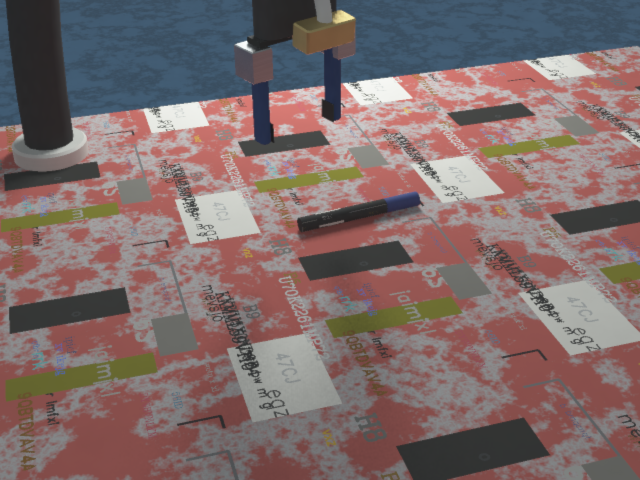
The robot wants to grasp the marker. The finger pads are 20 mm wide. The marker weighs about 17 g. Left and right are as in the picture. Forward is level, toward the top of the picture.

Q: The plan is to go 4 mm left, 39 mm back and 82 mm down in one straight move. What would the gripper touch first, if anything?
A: Nothing
